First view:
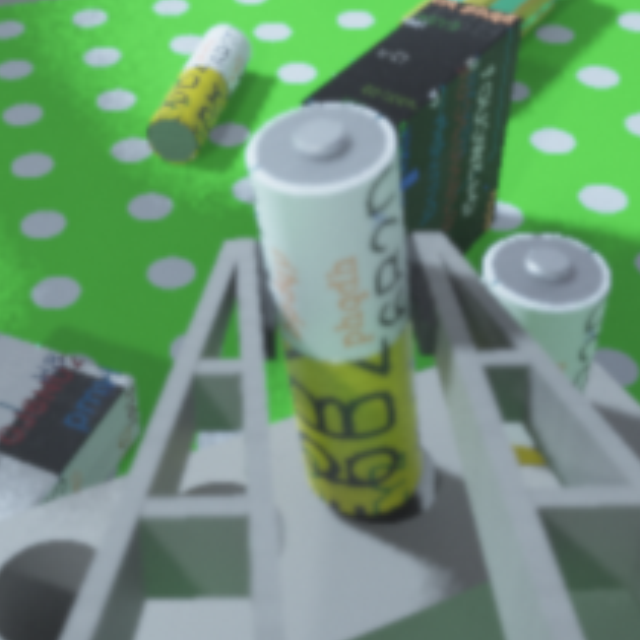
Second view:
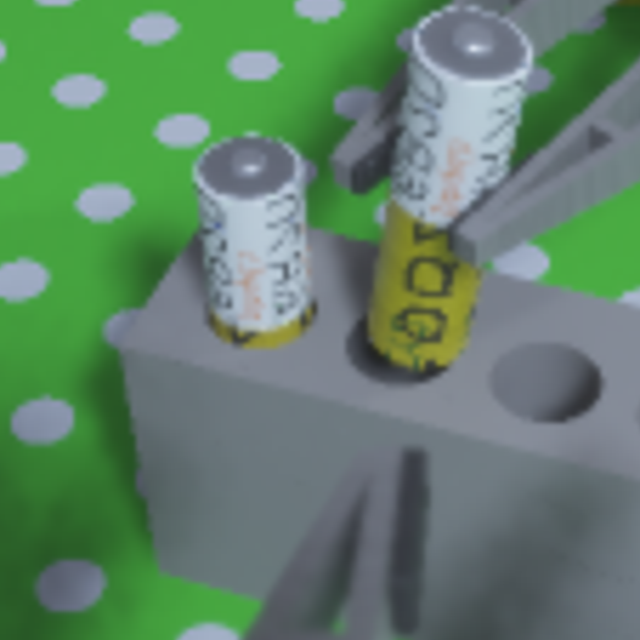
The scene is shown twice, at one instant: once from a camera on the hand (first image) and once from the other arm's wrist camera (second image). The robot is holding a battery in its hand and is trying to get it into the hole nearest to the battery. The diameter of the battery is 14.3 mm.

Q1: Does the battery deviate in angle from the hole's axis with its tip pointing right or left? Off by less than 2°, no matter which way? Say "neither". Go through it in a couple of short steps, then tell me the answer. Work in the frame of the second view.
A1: Tip at (418, 331)
50 mm back along its center line: (473, 44)
If it were straight, that would be at (418, 25)
The difference has a component of 54.5 px right
At about 8.41 px/mm, that's 54.5 / 8.41 = 6.5 mm
Its top leans asin(6.5 / 50) = 7° that way, so its tip points left
So: left
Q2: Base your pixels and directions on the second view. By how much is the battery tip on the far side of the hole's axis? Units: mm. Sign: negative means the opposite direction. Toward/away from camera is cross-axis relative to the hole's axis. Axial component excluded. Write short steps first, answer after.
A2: The second view: tip at (418, 331), hole at (401, 345)
The first view: tip at (363, 468), hole at (376, 474)
Let g be the gap along the axis, d the offset away from the second view's camera, and s the offset to the right in the second view
s ≈ 2.4 mm
In the second view it looks 1.9 mm out along the axis: 0.72 g + 0.7 d = 1.9
In the first view it looks 0.5 mm out along the axis: 0.66 g - 0.45 d - 0.6 s = 0.5
Solving: g = 2.8 mm, d = -0.2 mm
So: -0.2
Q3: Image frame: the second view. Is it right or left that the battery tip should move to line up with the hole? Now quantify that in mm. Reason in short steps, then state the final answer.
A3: Tip at (418, 331), hole at (401, 345)
Gap along the axis ≈ 2.8 mm
Pushed straight in, it lands at (418, 346)
Its miss has a component of 16.6 px right
Scale that way ≈ 7.07 px/mm
Offset = 16.6 / 7.07 = 2.3 mm
So: 2.3 mm left
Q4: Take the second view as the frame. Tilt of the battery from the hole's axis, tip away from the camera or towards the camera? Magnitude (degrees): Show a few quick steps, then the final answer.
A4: If it were straight, the battery would be seen about 46° from end-on
It's seen about 43° from end-on
Its top leans 46 - 43 = 3° towards the camera, so its tip points away from the camera
So: 3° away
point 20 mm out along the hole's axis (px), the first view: (385, 358)
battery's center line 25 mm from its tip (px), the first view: (344, 326)
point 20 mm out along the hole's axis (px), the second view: (400, 236)
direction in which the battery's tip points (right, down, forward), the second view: [-0.17, 0.63, 0.76]
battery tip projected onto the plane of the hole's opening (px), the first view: (362, 483)
